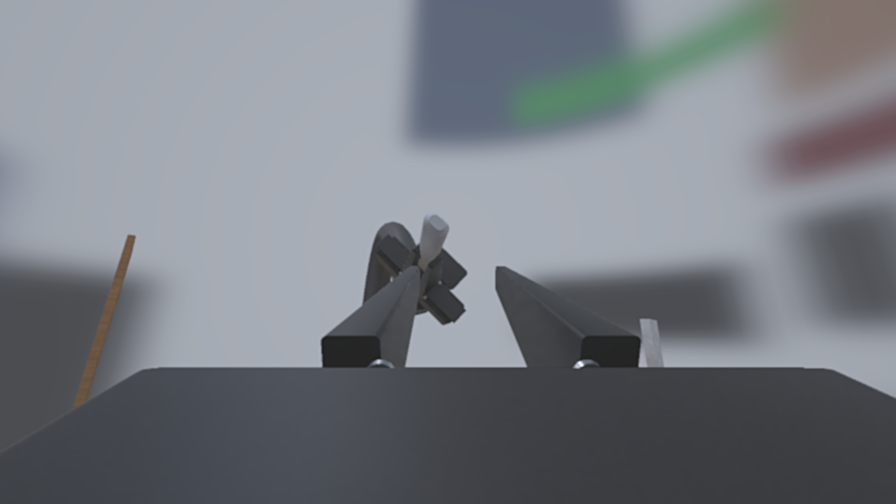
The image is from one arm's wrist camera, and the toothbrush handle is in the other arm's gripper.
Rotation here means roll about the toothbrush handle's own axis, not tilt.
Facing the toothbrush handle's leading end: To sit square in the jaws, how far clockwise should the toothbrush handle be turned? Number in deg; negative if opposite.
-1
